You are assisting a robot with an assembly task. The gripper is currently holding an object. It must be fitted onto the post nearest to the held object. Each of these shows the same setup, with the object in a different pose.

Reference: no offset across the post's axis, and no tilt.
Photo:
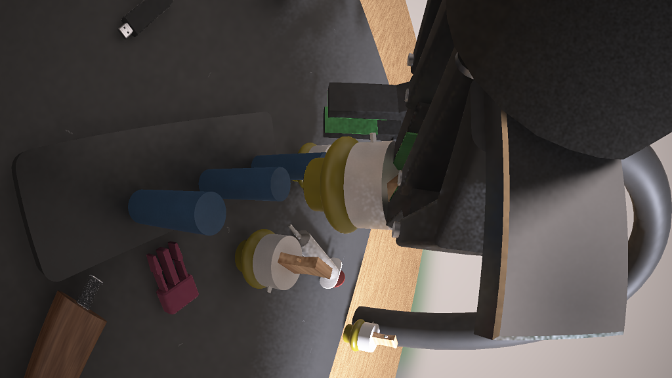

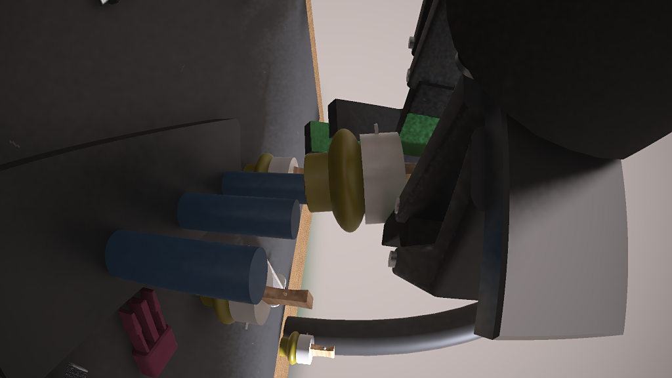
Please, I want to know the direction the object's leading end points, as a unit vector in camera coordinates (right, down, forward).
[-1.00, 0.07, 0.06]

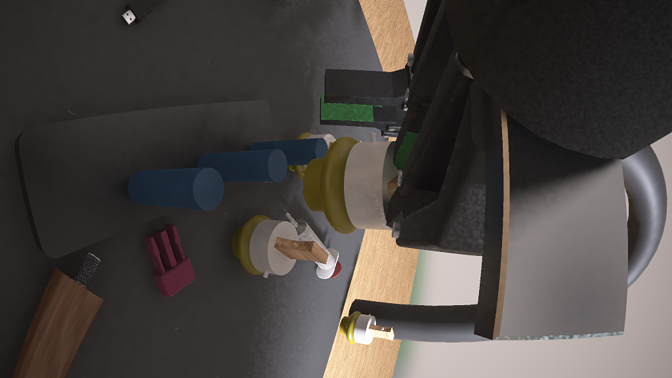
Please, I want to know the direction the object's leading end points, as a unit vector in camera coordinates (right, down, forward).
[-0.90, -0.01, 0.44]

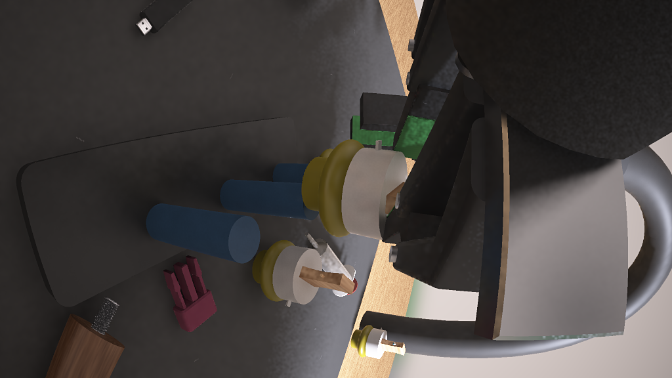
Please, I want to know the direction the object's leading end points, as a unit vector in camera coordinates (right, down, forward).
[-0.89, -0.15, 0.43]

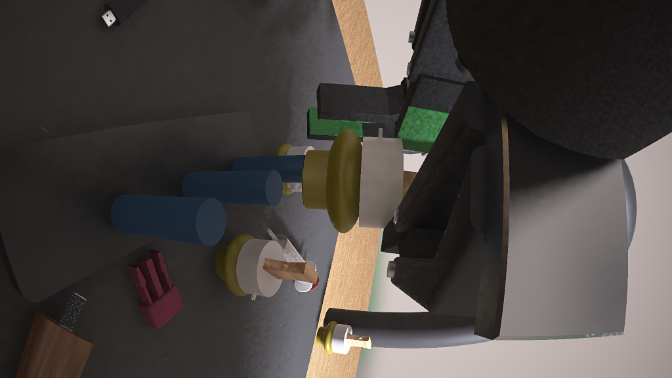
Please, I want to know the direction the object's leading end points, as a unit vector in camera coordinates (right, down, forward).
[-0.99, -0.05, 0.10]

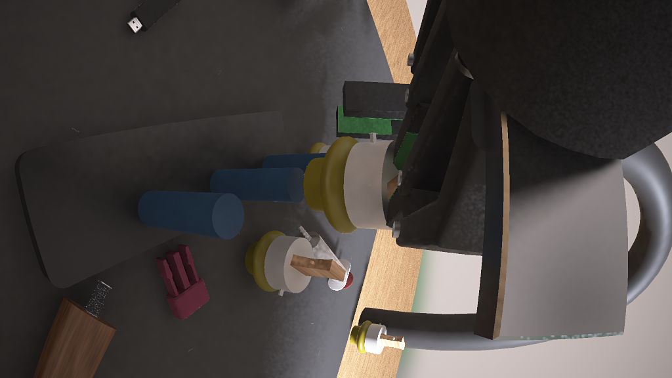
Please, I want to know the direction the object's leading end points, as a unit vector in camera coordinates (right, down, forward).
[-0.90, -0.02, 0.44]

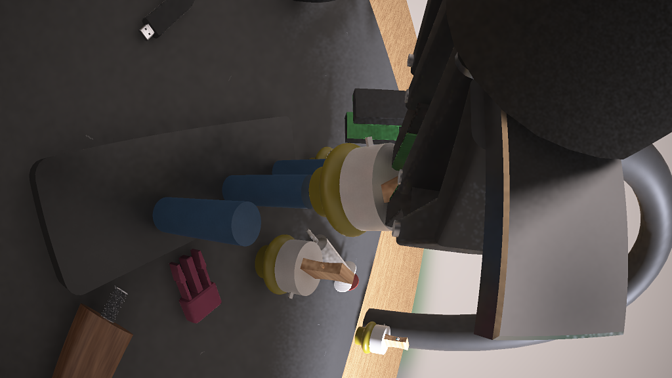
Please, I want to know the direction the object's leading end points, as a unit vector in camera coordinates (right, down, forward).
[-0.79, 0.06, 0.60]

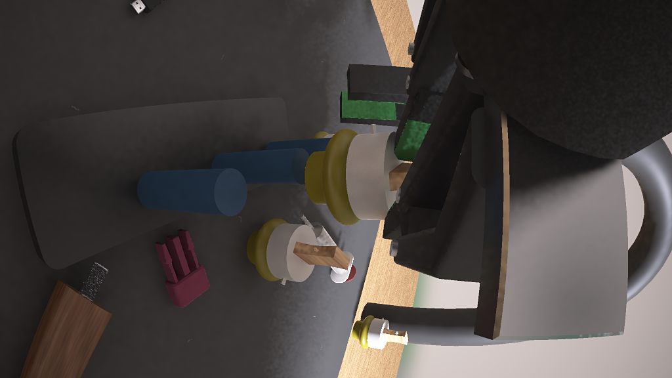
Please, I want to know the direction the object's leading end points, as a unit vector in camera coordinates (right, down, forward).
[-0.90, 0.01, 0.43]
